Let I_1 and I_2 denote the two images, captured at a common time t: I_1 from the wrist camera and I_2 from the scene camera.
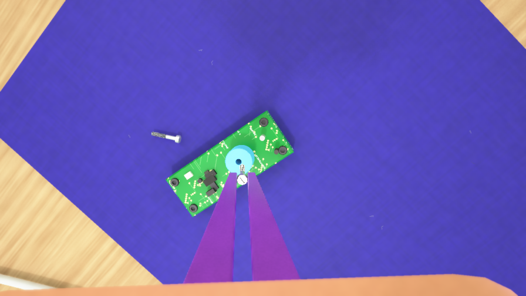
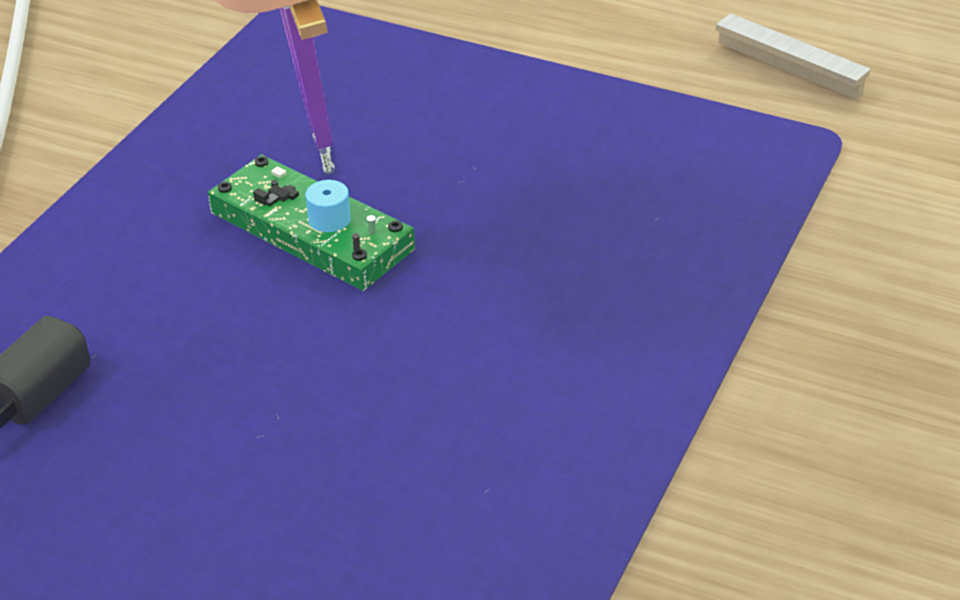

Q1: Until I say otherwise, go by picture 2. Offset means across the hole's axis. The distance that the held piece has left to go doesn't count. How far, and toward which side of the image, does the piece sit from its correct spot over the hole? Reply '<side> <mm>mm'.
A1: right 1.4mm
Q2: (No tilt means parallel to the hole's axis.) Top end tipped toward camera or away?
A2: toward
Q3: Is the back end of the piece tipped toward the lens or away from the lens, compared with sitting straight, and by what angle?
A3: Toward the lens, 10°
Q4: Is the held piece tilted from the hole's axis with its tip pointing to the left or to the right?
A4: Right
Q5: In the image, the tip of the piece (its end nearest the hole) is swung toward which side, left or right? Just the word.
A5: right
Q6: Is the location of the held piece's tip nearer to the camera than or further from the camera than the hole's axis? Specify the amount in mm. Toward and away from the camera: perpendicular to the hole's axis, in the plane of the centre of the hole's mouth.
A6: Nearer, 4.5 mm
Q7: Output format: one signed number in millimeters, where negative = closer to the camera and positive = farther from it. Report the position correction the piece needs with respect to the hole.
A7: 4.5
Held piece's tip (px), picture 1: (242, 166)
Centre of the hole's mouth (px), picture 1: (238, 161)
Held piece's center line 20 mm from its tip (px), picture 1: (242, 179)
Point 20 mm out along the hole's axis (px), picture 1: (232, 169)
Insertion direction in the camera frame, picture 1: [0.08, -0.16, 0.98]
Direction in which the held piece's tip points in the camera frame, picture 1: [-0.07, -0.28, 0.96]
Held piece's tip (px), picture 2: (327, 170)
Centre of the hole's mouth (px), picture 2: (326, 192)
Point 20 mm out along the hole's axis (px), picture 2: (322, 154)
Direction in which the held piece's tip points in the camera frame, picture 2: [0.08, 0.61, 0.79]
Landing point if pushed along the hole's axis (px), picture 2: (330, 198)
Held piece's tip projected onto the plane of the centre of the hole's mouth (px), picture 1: (245, 161)
